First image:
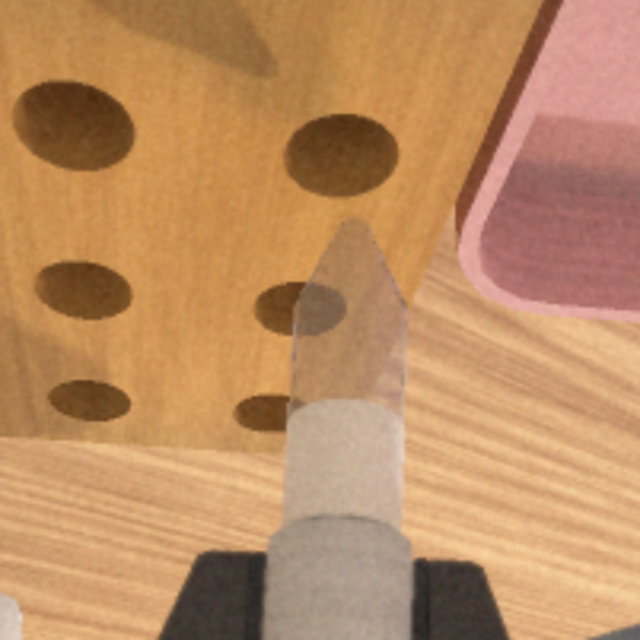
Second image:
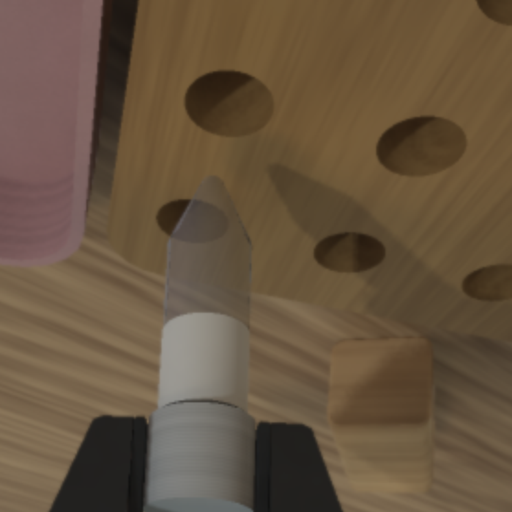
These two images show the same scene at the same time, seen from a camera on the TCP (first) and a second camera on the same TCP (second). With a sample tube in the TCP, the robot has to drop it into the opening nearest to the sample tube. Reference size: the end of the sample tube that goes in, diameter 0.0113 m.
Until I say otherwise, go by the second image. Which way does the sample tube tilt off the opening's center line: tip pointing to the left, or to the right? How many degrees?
left, 4°
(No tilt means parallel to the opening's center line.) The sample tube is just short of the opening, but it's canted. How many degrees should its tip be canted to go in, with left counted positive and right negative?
-4°
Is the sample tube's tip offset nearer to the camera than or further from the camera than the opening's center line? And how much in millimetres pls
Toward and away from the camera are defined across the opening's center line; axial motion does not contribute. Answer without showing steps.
further, 3 mm
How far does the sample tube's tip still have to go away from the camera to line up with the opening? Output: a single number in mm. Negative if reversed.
-3
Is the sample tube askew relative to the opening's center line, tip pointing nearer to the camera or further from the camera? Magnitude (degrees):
0°
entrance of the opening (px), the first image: (341, 158)
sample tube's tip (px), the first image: (354, 226)
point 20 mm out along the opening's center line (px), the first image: (345, 320)
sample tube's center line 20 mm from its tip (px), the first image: (347, 400)
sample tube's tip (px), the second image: (212, 182)
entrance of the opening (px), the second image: (229, 105)
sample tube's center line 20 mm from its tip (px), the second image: (207, 312)
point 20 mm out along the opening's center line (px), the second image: (214, 231)
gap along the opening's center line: 11 mm
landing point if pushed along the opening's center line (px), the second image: (220, 117)
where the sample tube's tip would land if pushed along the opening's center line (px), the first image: (352, 140)
